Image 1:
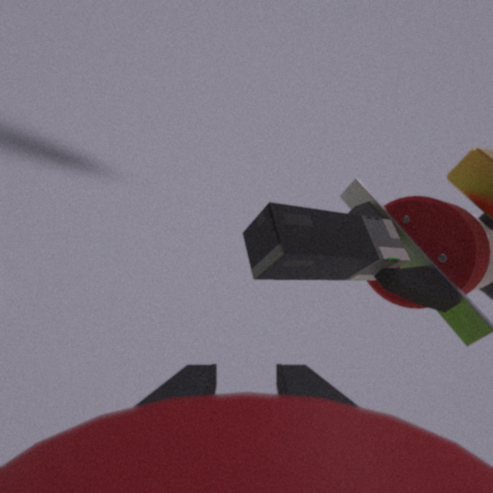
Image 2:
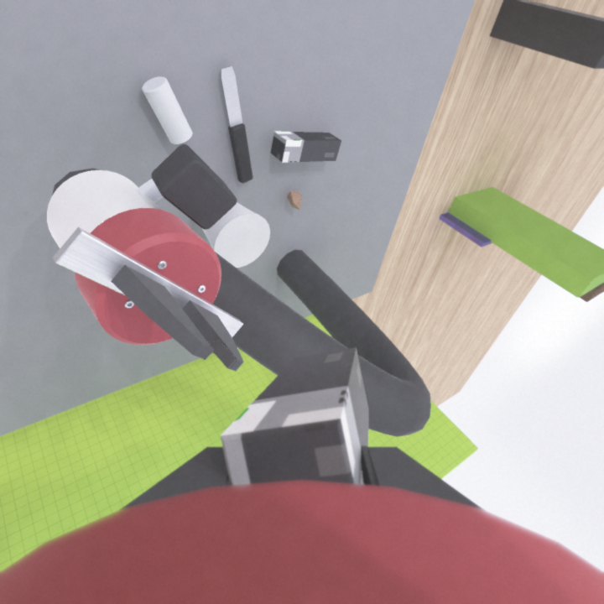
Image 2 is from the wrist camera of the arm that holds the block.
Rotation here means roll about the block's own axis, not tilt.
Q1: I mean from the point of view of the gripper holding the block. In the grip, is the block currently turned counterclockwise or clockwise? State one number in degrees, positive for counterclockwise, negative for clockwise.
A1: +11.7
